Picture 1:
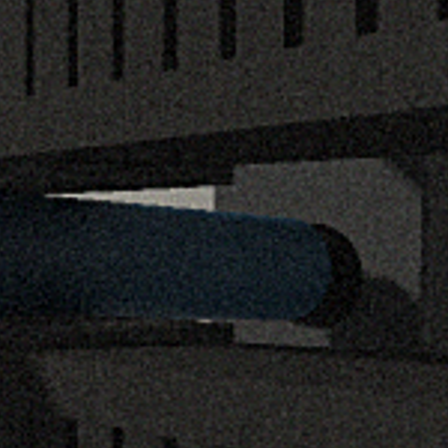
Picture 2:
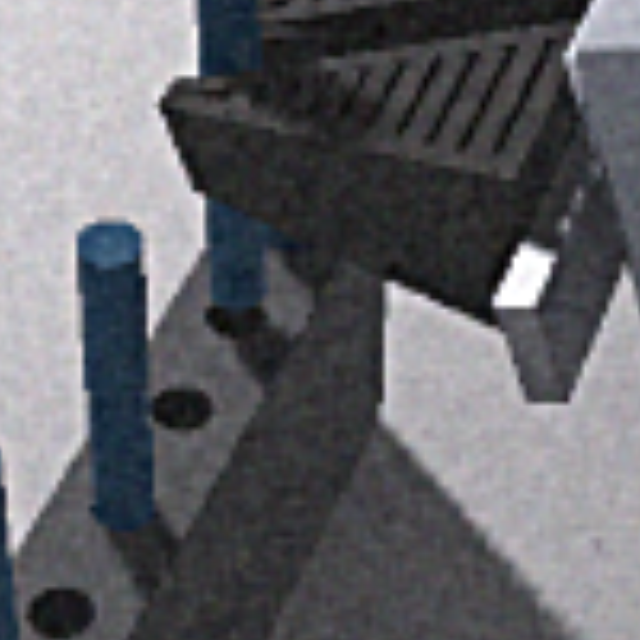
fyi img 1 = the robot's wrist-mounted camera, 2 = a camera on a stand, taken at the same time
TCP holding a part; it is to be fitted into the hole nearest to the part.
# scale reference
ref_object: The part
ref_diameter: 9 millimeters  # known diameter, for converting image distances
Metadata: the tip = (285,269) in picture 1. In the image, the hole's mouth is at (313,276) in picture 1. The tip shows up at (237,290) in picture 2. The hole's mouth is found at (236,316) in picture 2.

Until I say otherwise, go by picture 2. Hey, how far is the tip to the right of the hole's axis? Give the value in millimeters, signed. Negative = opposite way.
+0.3
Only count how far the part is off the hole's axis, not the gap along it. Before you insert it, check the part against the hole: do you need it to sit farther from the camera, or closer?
Closer
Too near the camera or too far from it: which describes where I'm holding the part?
Too far from it.
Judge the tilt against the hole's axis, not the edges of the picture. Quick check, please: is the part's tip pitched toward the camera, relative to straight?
Yes
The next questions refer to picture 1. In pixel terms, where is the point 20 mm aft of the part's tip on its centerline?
(148,261)
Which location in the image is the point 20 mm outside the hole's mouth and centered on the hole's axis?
(189,276)
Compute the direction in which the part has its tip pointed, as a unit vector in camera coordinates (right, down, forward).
[0.69, 0.04, 0.72]
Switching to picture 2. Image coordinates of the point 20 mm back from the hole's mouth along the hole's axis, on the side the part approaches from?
(235,219)
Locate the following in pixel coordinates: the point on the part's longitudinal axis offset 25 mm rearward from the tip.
(233,162)
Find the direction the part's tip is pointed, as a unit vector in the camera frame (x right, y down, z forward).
[0.00, 0.75, 0.66]
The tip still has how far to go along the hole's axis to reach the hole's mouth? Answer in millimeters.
5.0 mm
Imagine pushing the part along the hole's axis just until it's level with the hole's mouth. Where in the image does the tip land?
(238,314)
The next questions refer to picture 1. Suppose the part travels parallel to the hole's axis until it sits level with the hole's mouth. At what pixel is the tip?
(314,269)
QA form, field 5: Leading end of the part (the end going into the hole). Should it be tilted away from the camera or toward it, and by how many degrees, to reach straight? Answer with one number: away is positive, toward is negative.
1.6°
